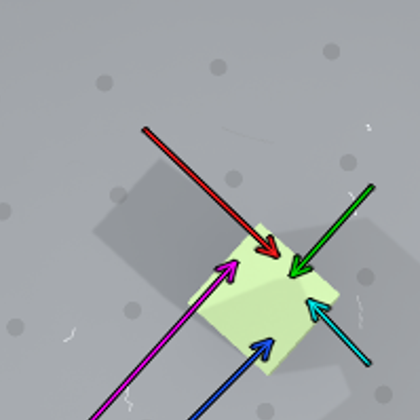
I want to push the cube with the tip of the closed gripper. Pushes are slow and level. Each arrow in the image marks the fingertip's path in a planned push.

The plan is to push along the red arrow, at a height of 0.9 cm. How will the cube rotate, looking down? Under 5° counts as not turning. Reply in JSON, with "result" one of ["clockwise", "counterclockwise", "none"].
{"result": "clockwise"}
